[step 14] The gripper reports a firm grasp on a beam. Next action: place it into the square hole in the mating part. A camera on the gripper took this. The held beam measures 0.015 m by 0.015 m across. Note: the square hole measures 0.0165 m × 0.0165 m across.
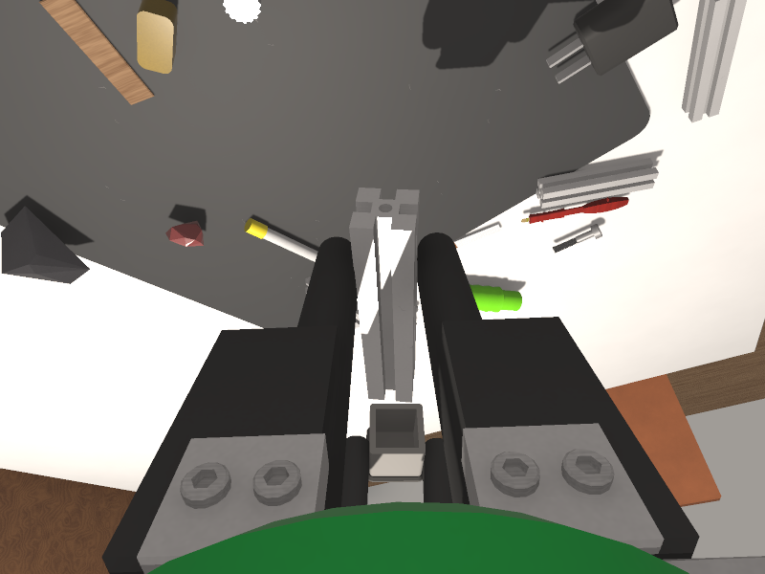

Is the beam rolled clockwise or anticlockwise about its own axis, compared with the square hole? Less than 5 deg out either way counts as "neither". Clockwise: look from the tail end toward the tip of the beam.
Clockwise
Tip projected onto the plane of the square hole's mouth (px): (389, 423)

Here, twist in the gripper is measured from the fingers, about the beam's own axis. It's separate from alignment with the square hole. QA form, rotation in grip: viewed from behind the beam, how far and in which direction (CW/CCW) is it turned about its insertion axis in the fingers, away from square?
8° CW

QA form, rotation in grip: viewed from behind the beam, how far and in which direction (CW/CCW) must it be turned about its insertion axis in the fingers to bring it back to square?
8° CCW

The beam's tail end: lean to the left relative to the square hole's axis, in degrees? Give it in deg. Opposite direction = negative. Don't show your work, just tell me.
3

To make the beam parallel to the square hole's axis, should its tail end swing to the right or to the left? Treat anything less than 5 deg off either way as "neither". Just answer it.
neither

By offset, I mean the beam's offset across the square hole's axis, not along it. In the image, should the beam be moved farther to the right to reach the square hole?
Yes

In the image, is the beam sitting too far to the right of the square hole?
No
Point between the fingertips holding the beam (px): (387, 266)
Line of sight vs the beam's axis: 31 deg
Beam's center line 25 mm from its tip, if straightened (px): (394, 338)
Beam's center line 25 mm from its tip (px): (390, 339)

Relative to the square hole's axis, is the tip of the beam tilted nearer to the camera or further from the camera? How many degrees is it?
Further, 1 deg
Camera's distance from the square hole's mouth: 20.3 cm

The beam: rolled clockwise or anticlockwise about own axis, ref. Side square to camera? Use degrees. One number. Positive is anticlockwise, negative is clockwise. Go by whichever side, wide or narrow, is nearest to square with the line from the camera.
-8

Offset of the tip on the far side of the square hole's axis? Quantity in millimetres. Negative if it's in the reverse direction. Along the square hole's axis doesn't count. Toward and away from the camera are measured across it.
2

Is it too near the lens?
No
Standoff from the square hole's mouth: 30 mm
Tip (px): (392, 381)
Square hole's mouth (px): (396, 427)
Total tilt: 3 deg
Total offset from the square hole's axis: 3 mm
